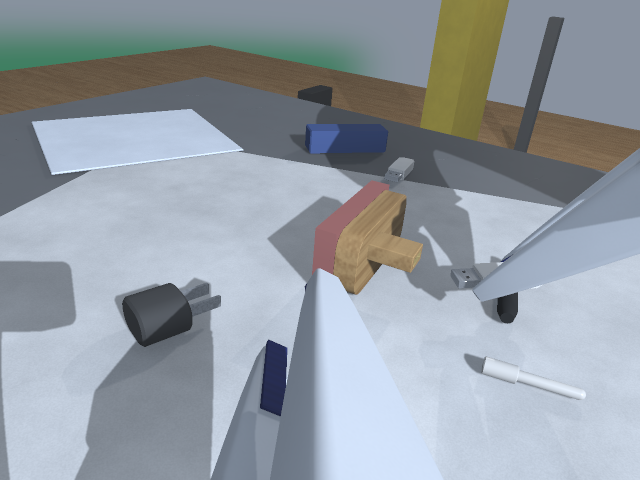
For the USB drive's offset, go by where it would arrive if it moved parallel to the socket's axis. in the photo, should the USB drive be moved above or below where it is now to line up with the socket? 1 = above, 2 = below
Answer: 1
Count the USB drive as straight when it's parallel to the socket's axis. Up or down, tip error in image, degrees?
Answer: Down 19°
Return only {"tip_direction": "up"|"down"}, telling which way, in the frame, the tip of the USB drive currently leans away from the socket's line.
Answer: {"tip_direction": "down"}
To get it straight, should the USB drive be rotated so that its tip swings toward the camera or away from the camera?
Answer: Away from the camera
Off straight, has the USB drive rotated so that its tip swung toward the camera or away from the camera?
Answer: Toward the camera
